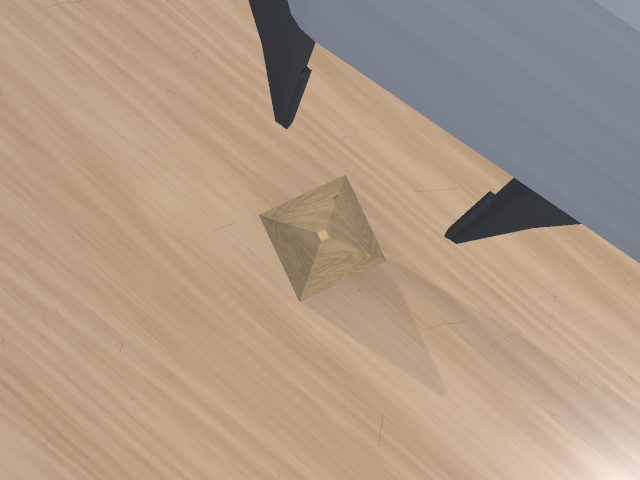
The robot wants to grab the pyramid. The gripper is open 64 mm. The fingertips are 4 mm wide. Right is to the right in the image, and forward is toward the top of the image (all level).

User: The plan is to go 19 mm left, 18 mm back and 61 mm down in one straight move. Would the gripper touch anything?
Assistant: Yes.
